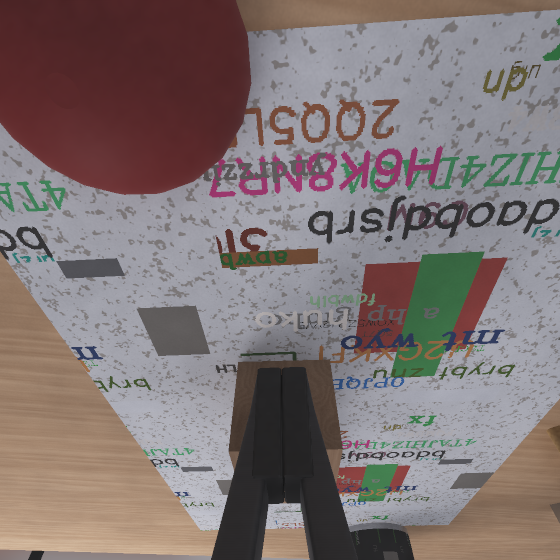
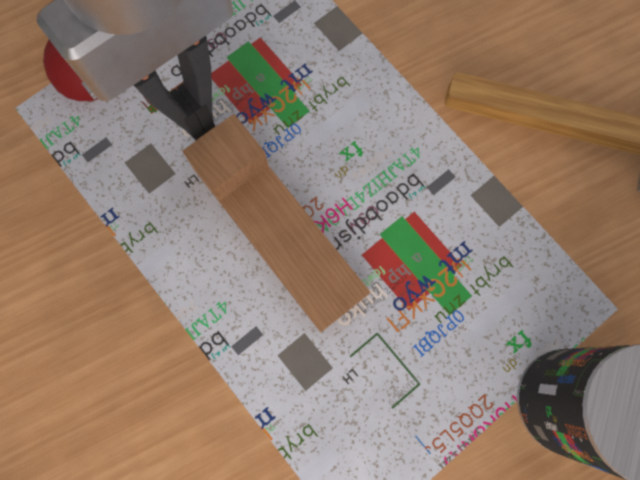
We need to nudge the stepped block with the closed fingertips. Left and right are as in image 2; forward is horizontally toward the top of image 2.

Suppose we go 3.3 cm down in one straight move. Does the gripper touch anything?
Yes.
